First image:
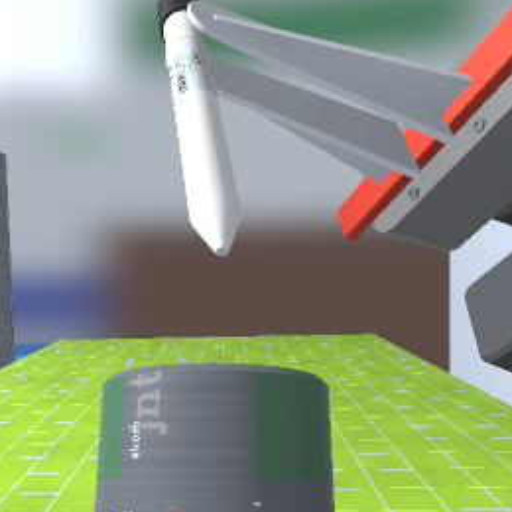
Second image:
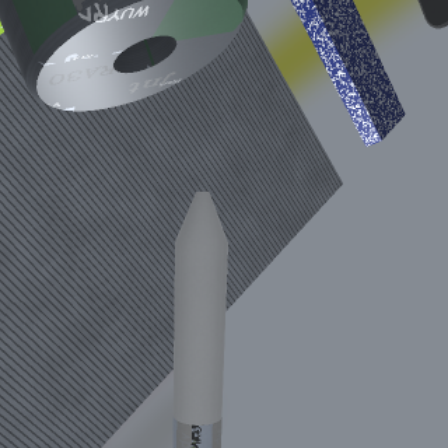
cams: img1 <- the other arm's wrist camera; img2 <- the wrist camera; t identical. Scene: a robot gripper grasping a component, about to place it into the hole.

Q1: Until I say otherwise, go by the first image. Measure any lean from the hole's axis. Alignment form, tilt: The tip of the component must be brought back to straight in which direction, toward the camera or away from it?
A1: The tip must be brought back 19.6° away from the camera.

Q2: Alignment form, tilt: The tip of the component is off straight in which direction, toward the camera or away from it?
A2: The tip is off straight by 19.6° toward the camera.

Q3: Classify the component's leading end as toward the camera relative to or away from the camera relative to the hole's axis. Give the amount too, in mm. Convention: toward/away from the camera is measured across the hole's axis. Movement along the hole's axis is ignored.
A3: 3 mm toward

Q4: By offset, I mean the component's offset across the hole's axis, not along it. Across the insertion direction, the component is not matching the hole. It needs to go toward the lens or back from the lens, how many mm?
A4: Back from the lens, 3 mm.

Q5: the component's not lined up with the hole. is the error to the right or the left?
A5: to the left

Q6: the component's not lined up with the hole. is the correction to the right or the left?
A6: to the right

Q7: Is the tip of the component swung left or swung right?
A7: It's swung right.
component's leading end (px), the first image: [222, 251]
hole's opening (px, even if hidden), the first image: [227, 382]
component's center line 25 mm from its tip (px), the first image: [208, 175]
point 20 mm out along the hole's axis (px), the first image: [227, 292]
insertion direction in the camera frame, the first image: [-0.01, 0.95, -0.30]
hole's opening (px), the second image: [145, 55]
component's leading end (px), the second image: [202, 192]
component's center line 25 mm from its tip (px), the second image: [200, 304]
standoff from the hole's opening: 28 mm
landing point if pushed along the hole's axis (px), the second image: [156, 56]
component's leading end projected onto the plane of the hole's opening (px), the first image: [221, 380]
